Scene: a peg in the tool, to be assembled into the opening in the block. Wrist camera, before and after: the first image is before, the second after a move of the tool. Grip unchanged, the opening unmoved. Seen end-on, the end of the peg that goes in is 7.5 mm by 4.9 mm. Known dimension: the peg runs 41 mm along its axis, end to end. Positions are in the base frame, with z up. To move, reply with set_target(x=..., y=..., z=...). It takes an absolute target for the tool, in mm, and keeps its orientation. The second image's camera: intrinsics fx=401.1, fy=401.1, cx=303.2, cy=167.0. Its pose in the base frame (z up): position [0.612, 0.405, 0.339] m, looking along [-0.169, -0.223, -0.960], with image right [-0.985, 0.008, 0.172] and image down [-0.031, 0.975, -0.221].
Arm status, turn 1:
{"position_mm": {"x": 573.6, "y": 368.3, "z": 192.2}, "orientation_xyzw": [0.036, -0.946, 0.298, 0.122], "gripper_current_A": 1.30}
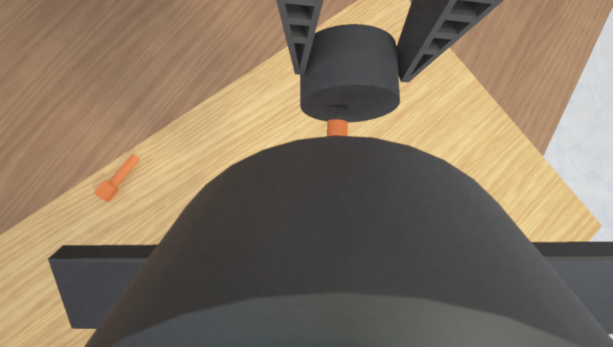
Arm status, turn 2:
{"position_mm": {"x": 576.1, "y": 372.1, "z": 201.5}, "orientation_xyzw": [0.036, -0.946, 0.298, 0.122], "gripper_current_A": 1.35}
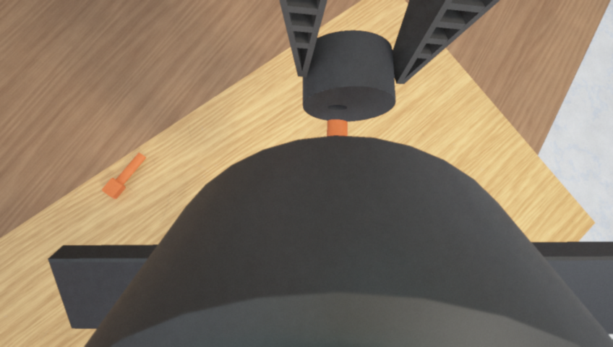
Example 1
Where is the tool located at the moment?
{"x": 576.1, "y": 372.1, "z": 201.5}
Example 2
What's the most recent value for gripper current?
1.35 A
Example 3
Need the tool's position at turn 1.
{"x": 573.6, "y": 368.3, "z": 192.2}
